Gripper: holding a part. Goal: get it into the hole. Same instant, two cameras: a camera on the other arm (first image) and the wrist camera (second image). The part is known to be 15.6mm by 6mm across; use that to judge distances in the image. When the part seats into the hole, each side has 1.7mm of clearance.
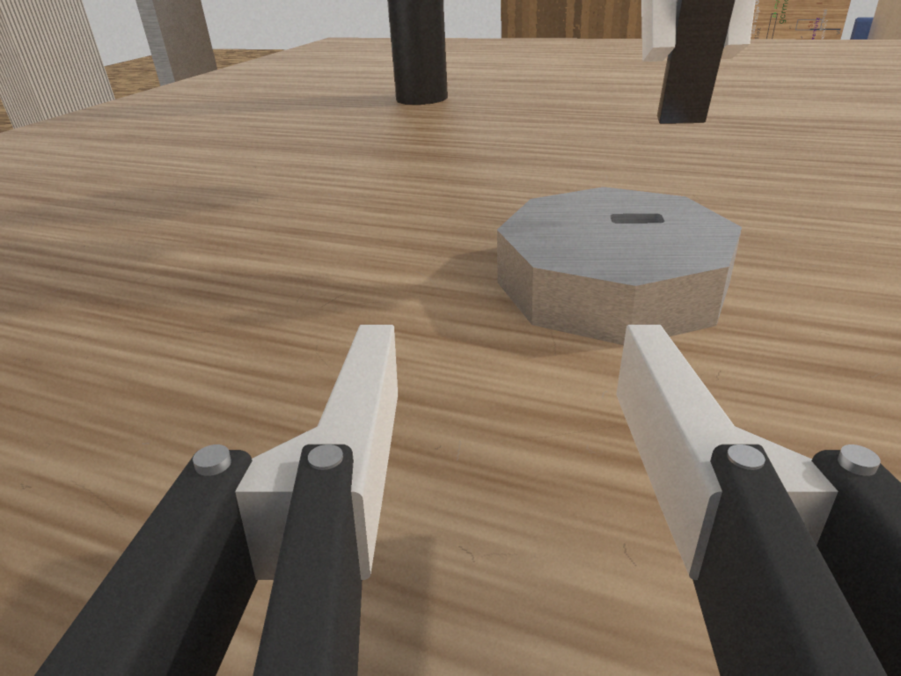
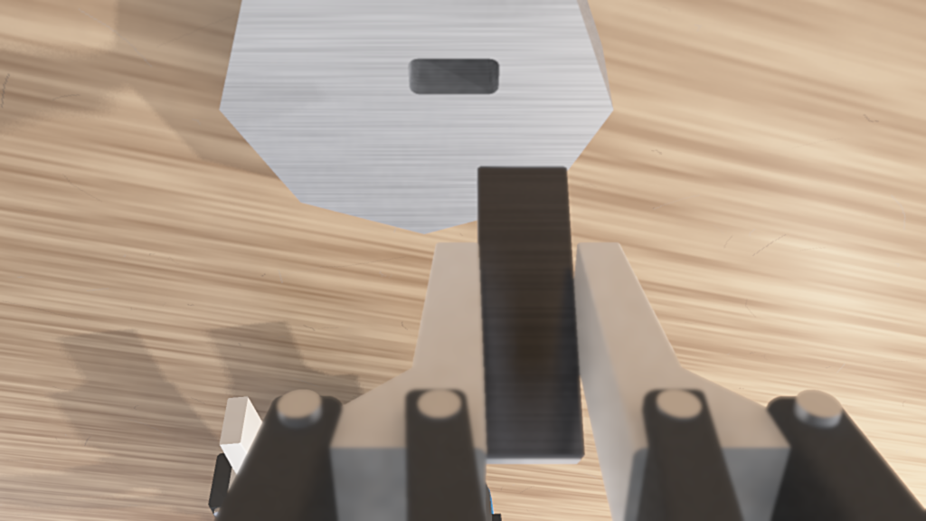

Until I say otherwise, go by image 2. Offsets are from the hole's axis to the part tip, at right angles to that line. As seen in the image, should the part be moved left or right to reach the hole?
Left

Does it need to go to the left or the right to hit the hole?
left

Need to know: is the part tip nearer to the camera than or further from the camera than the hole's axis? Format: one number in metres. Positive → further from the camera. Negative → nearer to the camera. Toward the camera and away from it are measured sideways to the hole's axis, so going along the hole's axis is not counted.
-0.0056

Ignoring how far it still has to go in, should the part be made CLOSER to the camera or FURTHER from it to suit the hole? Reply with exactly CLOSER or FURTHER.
FURTHER

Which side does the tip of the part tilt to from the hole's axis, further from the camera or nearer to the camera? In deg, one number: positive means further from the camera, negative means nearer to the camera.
-14

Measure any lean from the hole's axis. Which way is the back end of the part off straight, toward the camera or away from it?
Away from the camera, by 14°.
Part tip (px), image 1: (680, 120)
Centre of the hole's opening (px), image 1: (636, 218)
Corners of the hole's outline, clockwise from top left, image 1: (609, 213), (660, 213), (665, 223), (612, 223)
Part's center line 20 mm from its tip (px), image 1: (692, 62)
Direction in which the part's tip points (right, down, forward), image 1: [0.07, 0.68, 0.73]
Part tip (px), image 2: (521, 173)
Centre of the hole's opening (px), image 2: (453, 76)
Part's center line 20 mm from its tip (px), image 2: (524, 277)
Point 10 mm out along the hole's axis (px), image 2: (453, 109)
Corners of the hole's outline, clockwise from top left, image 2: (407, 58), (500, 58), (498, 94), (409, 94)
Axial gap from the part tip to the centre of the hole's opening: 0.0336 m
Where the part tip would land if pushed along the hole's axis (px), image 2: (513, 53)
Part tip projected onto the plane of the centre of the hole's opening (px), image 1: (667, 211)

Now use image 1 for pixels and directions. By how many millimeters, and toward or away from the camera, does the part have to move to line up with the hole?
8.6 mm toward the camera.

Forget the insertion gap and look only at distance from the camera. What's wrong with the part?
Too far from the camera.
